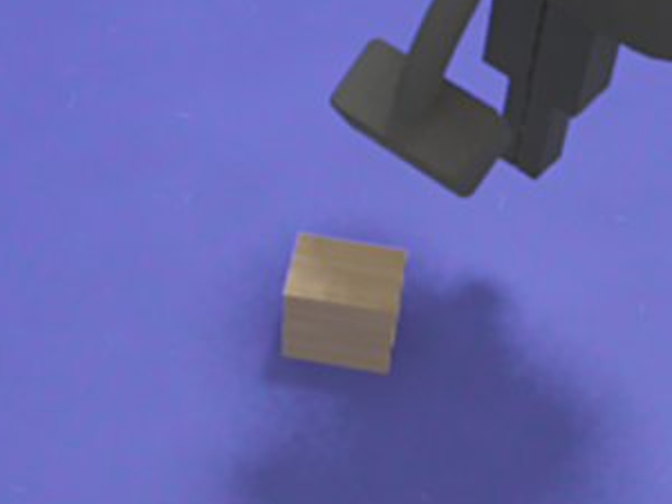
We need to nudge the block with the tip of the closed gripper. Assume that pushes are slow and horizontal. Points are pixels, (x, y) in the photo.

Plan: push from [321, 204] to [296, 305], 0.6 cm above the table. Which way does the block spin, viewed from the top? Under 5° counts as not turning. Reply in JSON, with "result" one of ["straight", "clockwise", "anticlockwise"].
{"result": "anticlockwise"}
